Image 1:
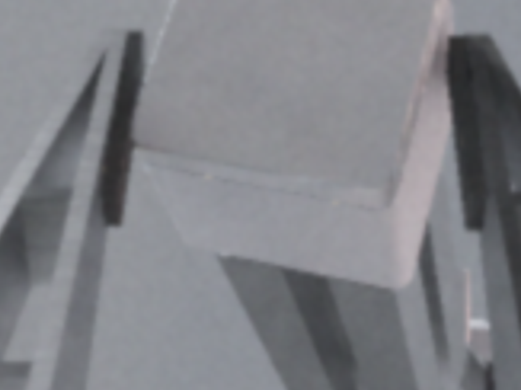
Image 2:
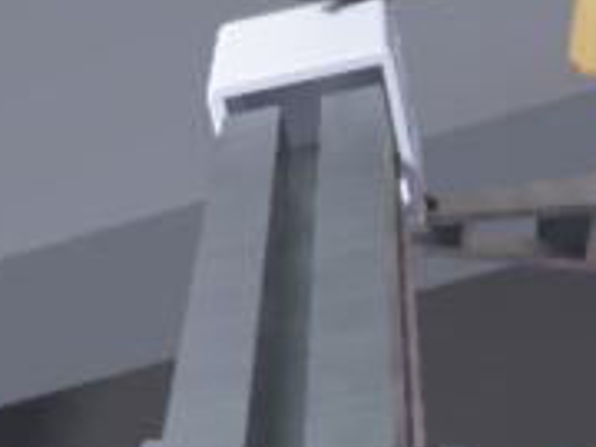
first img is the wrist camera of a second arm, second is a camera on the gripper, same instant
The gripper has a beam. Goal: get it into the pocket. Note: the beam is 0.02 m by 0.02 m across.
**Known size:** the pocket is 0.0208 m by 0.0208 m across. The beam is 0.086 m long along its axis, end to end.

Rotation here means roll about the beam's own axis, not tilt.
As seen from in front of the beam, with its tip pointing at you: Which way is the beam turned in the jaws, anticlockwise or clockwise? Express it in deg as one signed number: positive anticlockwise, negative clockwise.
-14

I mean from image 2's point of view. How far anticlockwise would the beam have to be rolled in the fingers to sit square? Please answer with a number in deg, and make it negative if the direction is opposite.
-14

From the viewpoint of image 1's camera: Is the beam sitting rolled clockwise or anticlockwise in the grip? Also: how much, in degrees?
Clockwise, 14 deg

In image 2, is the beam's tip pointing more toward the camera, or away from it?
Away

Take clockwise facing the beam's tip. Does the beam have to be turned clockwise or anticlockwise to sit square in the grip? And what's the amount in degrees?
Anticlockwise, 14 deg

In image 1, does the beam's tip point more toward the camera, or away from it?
Toward
